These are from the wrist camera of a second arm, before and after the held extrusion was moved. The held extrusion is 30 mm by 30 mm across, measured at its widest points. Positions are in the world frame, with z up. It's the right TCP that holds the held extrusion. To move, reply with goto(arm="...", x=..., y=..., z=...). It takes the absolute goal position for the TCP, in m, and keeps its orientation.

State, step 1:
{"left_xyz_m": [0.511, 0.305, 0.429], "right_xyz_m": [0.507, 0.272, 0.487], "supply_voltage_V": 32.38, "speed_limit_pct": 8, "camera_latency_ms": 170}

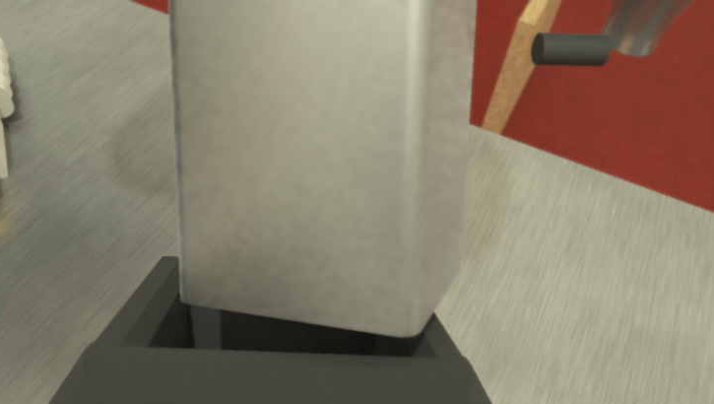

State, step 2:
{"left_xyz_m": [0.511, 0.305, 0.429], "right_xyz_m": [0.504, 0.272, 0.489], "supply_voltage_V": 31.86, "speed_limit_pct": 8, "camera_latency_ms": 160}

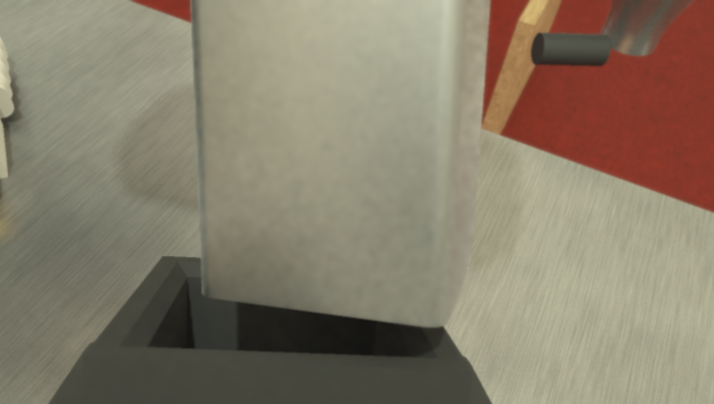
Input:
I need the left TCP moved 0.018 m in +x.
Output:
goto(arm="left", x=0.529, y=0.305, z=0.429)

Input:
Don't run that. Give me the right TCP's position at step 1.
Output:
[0.507, 0.272, 0.487]

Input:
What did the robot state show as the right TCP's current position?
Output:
[0.504, 0.272, 0.489]
